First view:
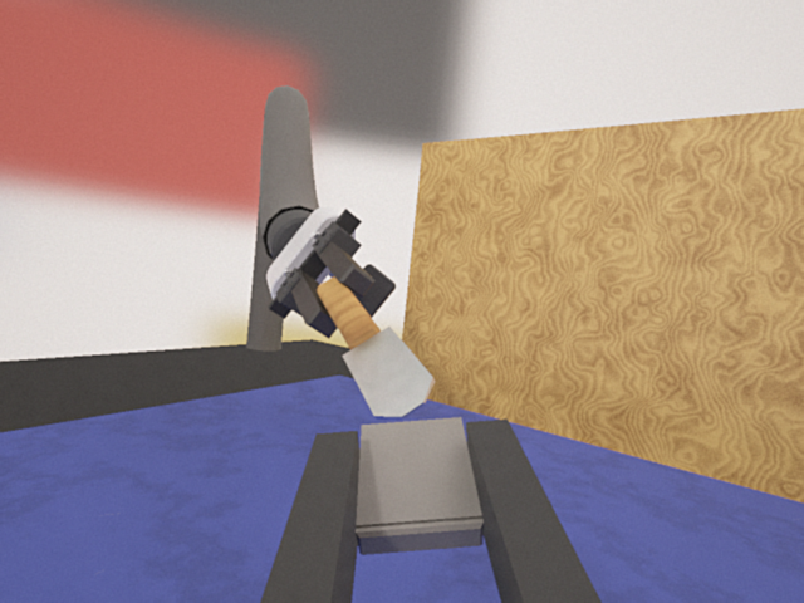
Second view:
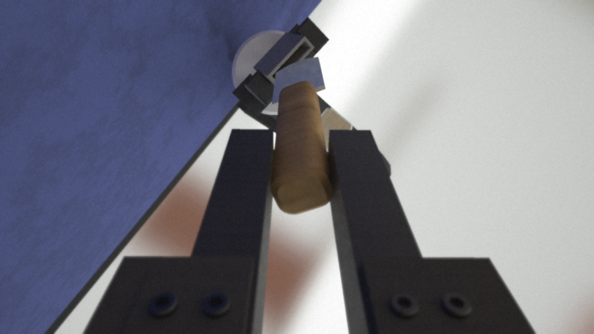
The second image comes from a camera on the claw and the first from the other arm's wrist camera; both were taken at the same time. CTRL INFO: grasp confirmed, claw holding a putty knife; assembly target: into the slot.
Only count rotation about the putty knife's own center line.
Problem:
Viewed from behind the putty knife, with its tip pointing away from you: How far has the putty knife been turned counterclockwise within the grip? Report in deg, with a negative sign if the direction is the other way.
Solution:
21.6
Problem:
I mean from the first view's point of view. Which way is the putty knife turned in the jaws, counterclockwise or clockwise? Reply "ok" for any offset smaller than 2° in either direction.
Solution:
clockwise
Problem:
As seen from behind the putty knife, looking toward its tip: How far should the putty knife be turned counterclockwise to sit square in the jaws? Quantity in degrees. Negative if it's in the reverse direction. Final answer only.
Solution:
-21.6
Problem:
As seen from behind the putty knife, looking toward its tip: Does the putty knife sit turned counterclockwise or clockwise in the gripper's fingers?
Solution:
counterclockwise
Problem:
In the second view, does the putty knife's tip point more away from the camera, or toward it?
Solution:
away
